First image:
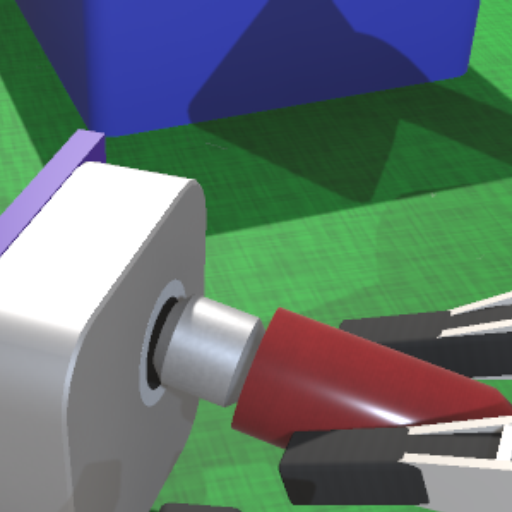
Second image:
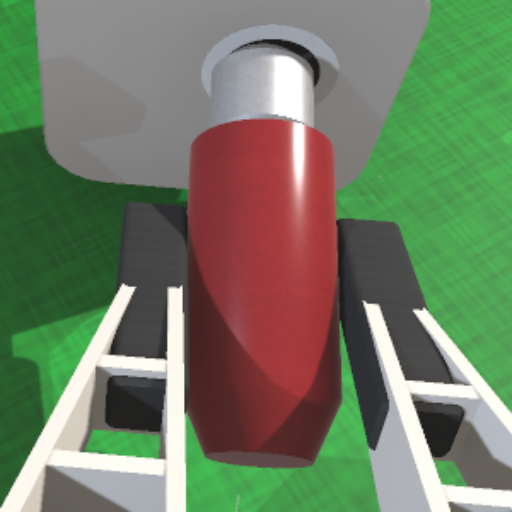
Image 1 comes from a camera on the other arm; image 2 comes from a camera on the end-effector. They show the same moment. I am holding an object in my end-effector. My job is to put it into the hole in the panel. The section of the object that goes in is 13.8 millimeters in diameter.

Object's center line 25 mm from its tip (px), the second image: [260, 230]
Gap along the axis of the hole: 1 mm
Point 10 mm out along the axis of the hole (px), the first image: [227, 358]

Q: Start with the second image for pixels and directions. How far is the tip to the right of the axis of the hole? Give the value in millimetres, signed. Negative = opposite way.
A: -1

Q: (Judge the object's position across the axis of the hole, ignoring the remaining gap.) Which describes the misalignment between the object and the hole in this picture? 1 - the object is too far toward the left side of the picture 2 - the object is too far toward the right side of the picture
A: 1
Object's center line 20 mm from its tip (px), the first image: [294, 383]
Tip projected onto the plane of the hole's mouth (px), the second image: [261, 57]
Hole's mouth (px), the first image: [163, 343]
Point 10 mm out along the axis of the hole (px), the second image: [270, 128]

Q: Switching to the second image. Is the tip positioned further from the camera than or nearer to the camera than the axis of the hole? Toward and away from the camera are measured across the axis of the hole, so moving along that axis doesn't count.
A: Nearer

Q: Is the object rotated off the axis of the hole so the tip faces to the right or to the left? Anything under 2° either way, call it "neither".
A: neither

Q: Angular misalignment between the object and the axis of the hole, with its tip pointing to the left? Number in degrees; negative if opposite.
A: -1
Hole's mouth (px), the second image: [269, 74]
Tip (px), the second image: [261, 63]
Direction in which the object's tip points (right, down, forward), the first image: [-0.91, -0.37, 0.17]
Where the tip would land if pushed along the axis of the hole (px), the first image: [159, 332]

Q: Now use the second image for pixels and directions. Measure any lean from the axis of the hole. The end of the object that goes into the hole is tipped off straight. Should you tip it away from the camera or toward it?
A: away

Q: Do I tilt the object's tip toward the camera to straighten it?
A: No.
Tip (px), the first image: [166, 333]

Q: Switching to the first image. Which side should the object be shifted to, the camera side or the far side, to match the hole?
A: The far side, 3 mm.

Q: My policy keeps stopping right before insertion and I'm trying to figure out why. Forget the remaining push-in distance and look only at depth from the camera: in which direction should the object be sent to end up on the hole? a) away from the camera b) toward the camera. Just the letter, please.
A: a
